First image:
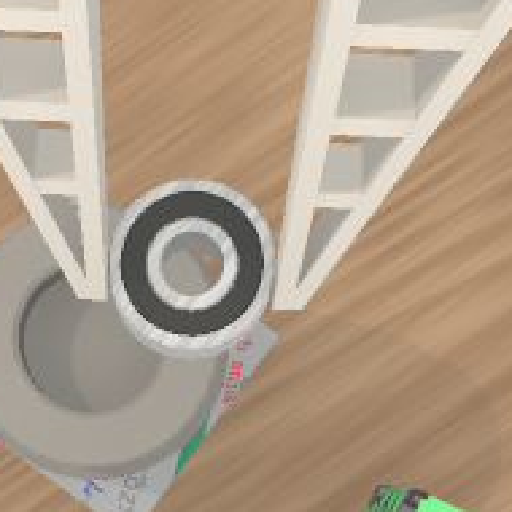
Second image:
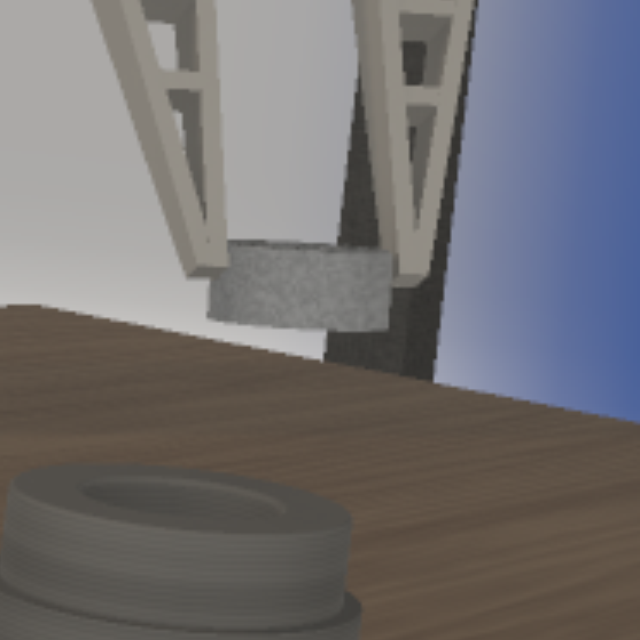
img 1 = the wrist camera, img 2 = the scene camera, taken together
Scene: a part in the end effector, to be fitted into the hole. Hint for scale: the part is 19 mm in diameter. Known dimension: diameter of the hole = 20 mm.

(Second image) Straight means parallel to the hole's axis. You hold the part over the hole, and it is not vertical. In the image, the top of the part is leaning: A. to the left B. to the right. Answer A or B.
A
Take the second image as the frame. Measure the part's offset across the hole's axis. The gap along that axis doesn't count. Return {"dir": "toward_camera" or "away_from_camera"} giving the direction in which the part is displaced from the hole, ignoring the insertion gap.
{"dir": "away_from_camera"}
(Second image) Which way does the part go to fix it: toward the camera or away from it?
Toward the camera, 9.8 mm.
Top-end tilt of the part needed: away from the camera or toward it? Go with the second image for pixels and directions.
The top end needs tilting 3° toward the camera.
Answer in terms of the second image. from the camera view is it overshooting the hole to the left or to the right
to the right
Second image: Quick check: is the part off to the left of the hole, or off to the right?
It's off to the right.
